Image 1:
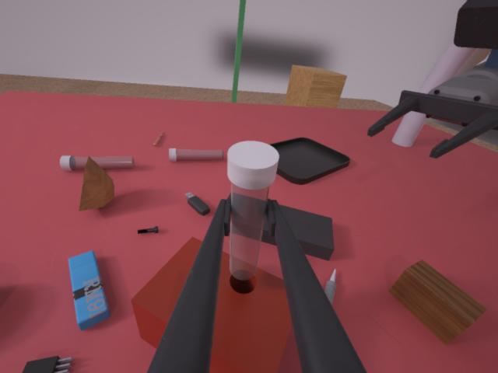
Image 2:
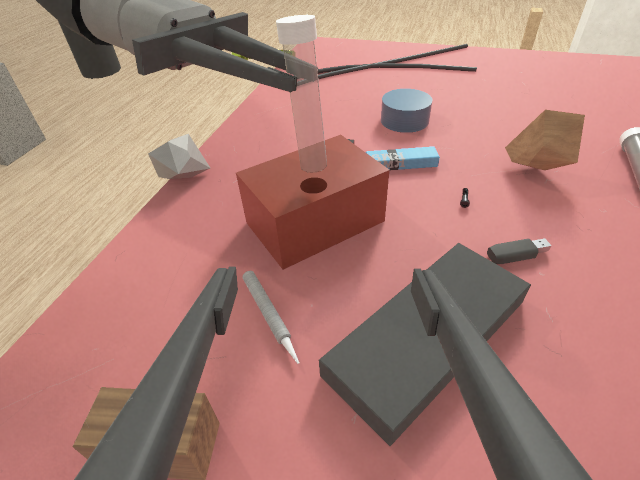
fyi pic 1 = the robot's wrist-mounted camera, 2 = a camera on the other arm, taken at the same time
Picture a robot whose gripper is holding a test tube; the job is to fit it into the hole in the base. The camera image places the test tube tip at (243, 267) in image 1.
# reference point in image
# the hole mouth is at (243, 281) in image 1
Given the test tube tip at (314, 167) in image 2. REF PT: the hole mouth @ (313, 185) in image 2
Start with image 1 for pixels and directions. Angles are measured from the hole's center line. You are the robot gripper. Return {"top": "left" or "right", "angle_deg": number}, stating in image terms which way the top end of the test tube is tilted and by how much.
{"top": "left", "angle_deg": 3}

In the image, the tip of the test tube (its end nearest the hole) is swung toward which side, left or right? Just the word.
right

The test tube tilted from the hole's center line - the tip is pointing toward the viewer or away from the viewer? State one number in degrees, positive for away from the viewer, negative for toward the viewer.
7

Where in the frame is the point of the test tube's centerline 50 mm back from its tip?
(247, 219)

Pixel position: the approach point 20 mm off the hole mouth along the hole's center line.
(246, 263)

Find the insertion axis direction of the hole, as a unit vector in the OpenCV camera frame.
[-0.12, 0.83, 0.54]

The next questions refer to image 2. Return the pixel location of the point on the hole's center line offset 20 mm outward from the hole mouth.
(312, 161)

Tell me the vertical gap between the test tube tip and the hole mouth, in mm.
14.7 mm

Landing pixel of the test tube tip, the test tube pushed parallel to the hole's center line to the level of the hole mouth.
(315, 184)

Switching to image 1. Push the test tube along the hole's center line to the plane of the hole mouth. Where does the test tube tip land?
(240, 280)
